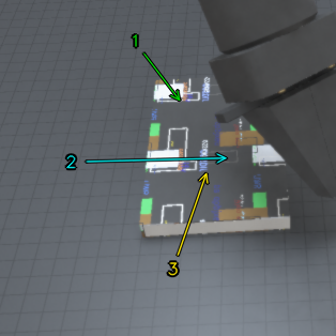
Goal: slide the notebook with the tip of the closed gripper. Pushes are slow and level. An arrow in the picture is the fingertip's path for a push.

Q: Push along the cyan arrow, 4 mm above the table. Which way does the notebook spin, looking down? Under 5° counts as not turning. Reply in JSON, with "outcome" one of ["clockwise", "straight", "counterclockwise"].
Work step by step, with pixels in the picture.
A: The push goes from (86, 161) to (225, 158).
In the picture, it goes mostly right.
The center of mass is at (216, 147).
The push's line passes below the center of mass.
Pushing right, below the center of mass, turns it counterclockwise.
Answer: {"outcome": "counterclockwise"}
